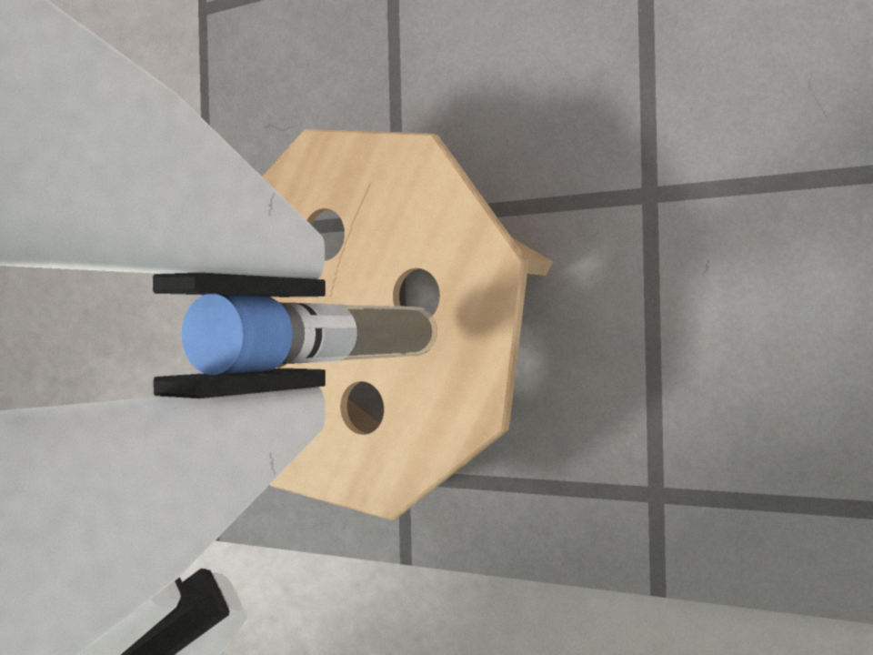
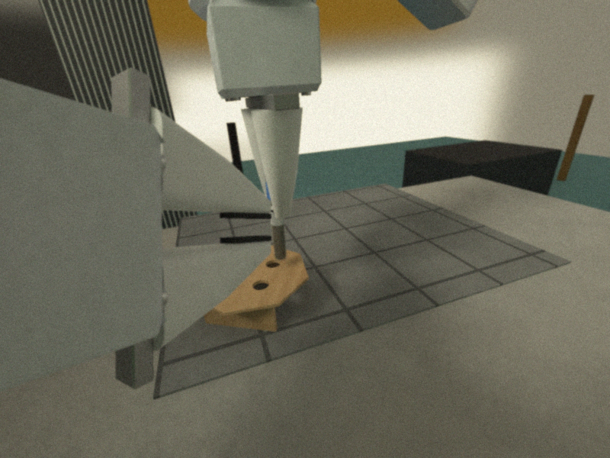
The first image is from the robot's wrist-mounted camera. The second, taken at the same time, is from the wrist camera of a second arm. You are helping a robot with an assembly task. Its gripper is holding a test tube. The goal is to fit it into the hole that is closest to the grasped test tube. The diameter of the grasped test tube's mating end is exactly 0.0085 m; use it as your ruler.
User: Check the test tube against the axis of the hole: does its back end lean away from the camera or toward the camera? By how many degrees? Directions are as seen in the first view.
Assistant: 1 degree toward
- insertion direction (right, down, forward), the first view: [0.51, -0.02, 0.86]

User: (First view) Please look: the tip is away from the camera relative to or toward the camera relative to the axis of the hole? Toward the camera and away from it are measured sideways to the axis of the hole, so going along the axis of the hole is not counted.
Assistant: toward

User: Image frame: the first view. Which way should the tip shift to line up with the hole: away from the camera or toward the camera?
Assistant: away
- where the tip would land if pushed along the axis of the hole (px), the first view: [437, 330]
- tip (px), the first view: [418, 331]
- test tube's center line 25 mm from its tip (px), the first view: [333, 332]
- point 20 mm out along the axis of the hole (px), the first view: [350, 293]
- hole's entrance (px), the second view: [272, 263]

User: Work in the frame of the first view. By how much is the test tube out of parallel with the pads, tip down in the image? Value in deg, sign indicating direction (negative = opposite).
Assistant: 0

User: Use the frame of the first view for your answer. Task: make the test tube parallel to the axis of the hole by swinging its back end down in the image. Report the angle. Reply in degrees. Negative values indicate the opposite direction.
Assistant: 0
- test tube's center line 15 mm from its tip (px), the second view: [279, 237]
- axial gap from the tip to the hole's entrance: 6.7 mm
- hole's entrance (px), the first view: [415, 295]
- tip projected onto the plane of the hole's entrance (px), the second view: [281, 266]
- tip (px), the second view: [280, 258]
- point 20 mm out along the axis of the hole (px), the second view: [269, 237]
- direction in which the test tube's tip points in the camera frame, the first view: [0.49, -0.01, 0.87]
